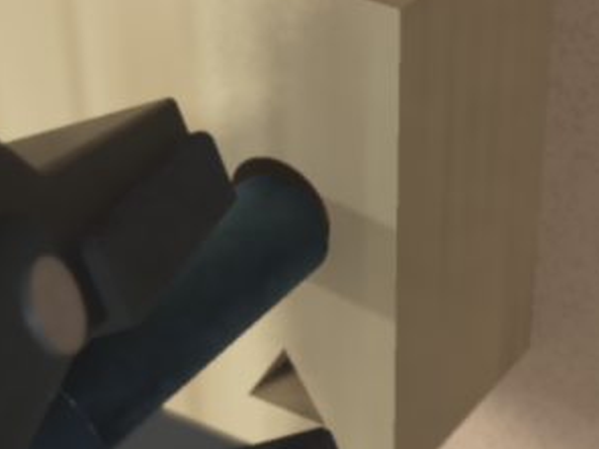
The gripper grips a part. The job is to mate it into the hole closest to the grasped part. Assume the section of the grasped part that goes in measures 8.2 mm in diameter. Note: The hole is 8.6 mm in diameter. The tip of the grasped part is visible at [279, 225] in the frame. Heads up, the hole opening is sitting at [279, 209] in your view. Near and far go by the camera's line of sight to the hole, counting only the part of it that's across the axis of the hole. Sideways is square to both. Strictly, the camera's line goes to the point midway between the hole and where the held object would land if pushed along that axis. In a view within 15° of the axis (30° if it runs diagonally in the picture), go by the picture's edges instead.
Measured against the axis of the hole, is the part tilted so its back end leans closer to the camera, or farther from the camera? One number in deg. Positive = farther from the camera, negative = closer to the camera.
-2

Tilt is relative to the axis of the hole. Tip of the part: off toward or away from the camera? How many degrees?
Away, 2°

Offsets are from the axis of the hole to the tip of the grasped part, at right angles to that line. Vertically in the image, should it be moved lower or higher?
Higher

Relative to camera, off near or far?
Far

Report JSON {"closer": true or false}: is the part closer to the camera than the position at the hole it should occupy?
{"closer": false}

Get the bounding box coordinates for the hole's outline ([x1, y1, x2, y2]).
[230, 156, 329, 260]

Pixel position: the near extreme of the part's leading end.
[311, 200]

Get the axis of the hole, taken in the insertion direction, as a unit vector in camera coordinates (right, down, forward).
[0.39, -0.48, 0.79]

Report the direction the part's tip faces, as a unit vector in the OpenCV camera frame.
[0.36, -0.47, 0.81]

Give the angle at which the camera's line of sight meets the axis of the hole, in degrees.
48

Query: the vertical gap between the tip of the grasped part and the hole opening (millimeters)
0

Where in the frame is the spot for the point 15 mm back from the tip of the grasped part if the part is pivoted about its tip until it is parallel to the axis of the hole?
[144, 335]

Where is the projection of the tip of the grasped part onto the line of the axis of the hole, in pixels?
[277, 211]

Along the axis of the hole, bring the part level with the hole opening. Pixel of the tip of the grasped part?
[282, 223]
